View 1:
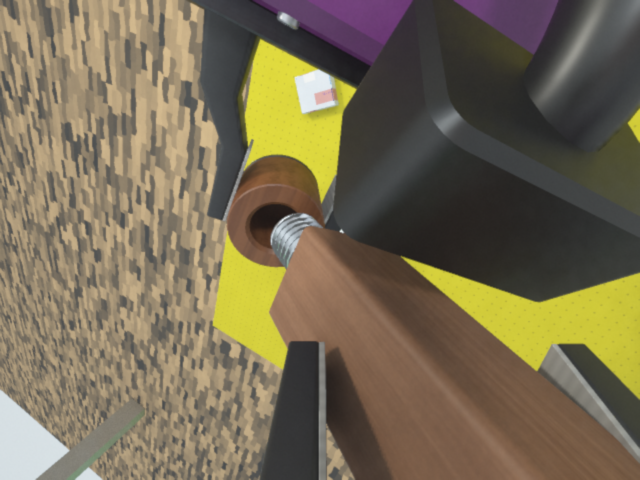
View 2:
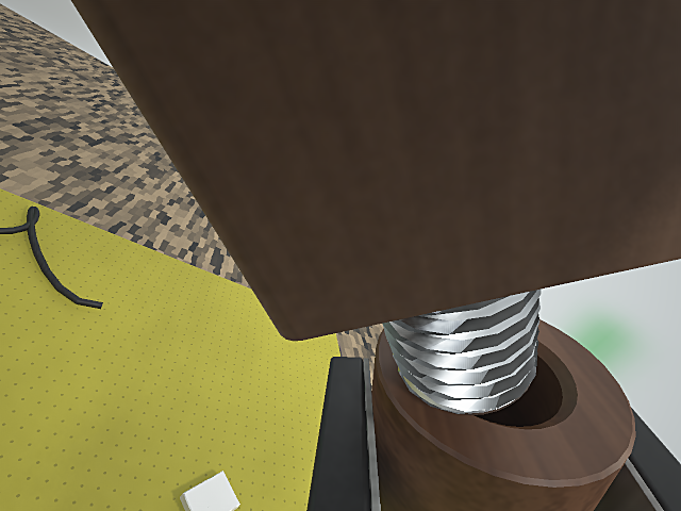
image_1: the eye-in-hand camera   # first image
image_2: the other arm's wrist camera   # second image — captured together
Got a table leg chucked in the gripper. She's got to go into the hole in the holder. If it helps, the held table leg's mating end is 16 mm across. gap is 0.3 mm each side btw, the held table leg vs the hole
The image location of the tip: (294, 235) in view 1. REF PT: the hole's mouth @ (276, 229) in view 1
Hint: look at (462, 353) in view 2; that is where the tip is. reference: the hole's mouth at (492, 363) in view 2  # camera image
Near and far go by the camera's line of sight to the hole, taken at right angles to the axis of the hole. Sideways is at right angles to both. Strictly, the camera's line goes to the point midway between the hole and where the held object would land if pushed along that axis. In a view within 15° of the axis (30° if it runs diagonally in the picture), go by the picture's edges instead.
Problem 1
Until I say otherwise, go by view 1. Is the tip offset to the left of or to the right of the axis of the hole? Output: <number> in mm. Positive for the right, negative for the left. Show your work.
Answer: Tip at (294, 235), hole at (276, 229)
Gap along the axis ≈ 3.3 mm
Pushed straight in, it lands at (294, 229)
Its miss has a component of 17.9 px to the right
Scale that way ≈ 3.24 px/mm
Offset = 17.9 / 3.24 = 5.5 mm
Final answer: 5.5
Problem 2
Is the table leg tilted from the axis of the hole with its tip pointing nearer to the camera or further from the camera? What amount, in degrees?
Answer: Further, 3°
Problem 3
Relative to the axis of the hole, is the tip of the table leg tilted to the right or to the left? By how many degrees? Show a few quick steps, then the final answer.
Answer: Tip at (294, 235)
50 mm back along its center line: (396, 360)
If it were straight, that would be at (297, 389)
The difference has a component of 100.4 px to the right
At about 5.47 px/mm, that's 100.4 / 5.47 = 18.4 mm
Its tail end leans asin(18.4 / 50) = 22° that way, so its tip points to the left
Final answer: Left, 22°
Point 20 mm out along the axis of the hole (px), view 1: (273, 270)
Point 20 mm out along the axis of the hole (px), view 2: (536, 218)
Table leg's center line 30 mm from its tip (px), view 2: (420, 98)
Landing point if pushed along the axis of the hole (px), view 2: (457, 374)
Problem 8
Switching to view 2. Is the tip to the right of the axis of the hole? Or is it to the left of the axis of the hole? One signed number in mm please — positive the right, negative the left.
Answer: -3.5
